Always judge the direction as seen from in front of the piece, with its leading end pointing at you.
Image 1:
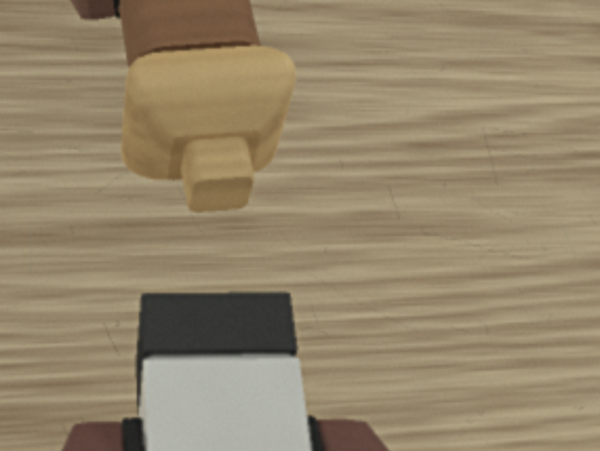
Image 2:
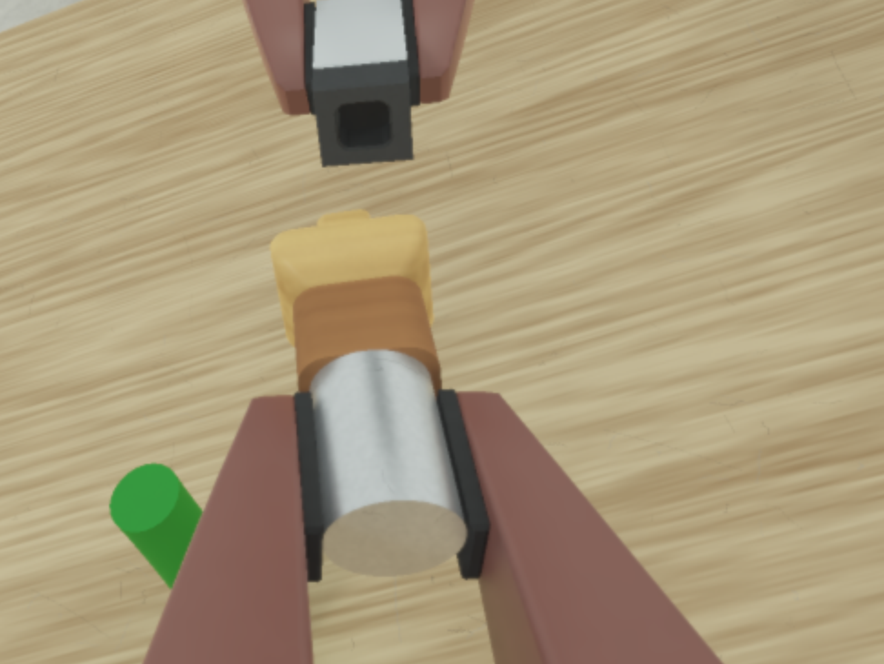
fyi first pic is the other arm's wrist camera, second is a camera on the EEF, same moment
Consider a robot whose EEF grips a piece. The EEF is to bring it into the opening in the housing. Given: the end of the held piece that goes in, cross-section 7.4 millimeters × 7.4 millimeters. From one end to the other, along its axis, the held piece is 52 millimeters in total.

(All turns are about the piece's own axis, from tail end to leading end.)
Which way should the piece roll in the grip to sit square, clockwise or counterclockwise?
Counterclockwise
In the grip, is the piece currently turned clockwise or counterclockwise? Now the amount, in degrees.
Clockwise, 8.2°
